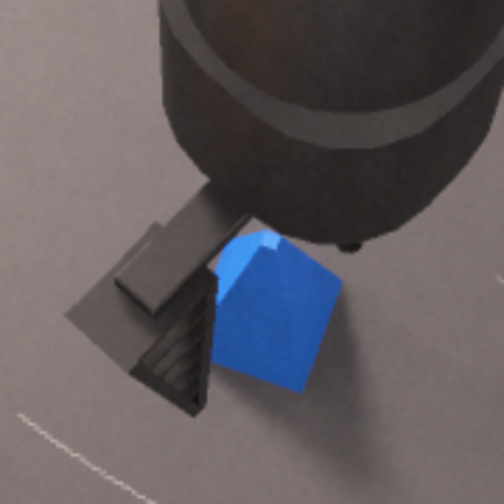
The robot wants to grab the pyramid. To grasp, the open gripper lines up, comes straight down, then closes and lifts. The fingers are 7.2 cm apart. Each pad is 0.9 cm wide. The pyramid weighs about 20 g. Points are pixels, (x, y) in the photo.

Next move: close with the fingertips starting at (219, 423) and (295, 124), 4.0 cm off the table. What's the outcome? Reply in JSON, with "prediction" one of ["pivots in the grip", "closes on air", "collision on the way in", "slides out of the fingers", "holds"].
{"prediction": "holds"}
